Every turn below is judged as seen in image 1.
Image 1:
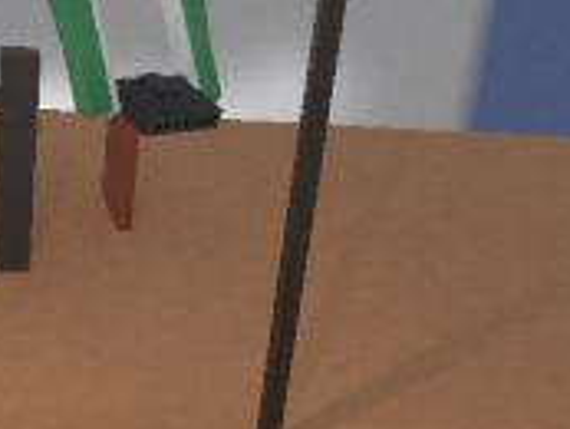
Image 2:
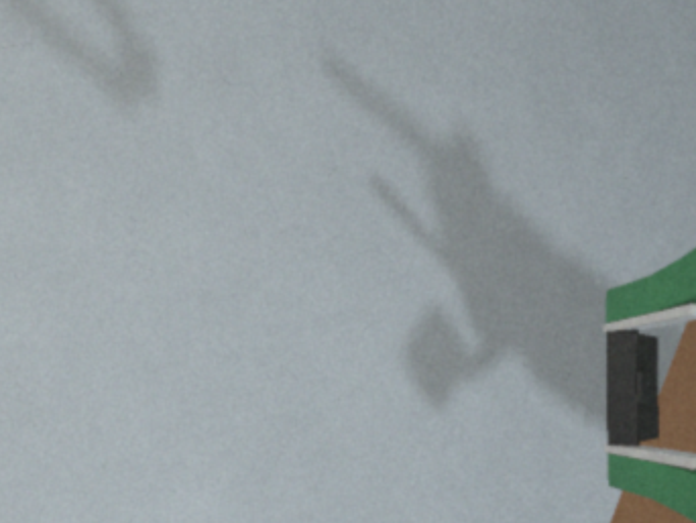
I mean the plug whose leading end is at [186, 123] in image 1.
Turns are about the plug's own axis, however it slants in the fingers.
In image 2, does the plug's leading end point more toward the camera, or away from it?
away
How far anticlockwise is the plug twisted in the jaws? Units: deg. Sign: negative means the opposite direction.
0
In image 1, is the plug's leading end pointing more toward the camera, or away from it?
toward
